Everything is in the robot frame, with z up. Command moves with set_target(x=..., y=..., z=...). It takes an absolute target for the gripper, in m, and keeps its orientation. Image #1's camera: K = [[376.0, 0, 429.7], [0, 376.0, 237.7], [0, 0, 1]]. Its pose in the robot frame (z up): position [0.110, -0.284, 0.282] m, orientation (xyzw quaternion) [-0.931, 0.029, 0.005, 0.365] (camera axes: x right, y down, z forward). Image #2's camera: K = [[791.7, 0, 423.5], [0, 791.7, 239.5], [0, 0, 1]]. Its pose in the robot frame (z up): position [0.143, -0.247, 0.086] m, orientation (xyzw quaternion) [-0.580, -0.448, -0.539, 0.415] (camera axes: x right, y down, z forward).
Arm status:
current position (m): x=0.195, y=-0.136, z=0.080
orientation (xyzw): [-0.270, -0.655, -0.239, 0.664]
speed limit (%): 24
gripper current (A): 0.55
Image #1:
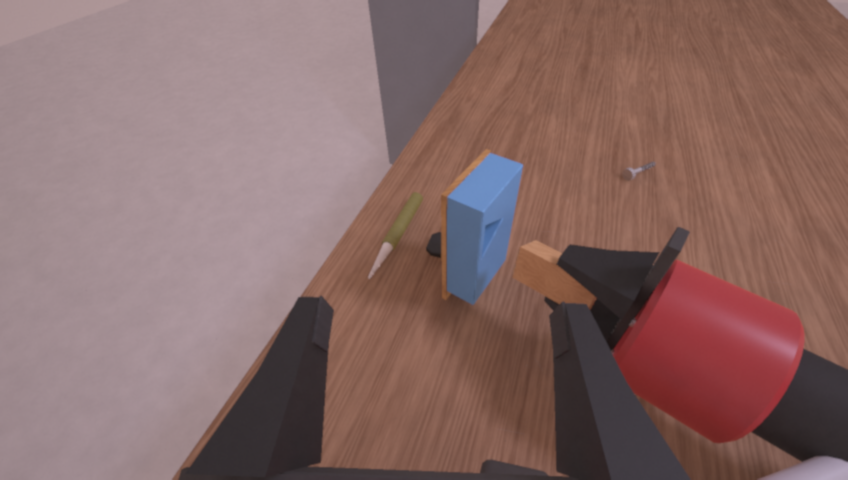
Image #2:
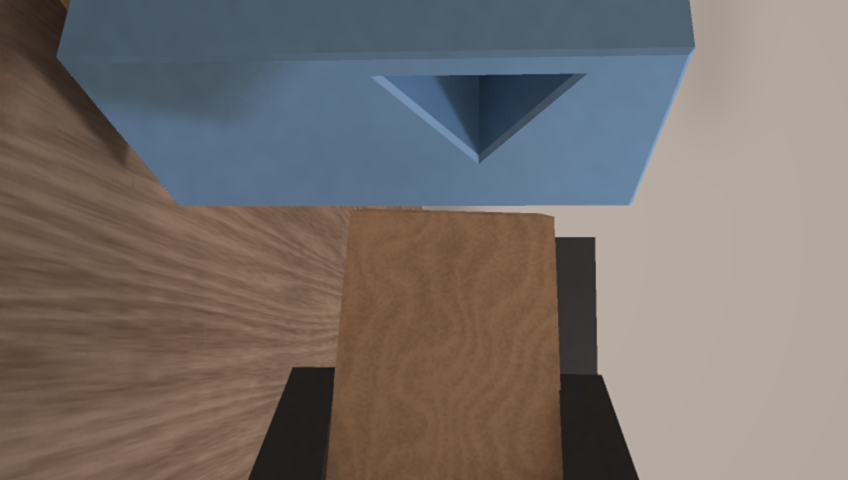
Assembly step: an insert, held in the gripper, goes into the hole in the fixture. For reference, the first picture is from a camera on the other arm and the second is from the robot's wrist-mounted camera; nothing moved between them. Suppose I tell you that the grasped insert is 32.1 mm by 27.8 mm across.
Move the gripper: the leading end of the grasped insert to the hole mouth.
set_target(x=0.176, y=-0.120, z=0.084)
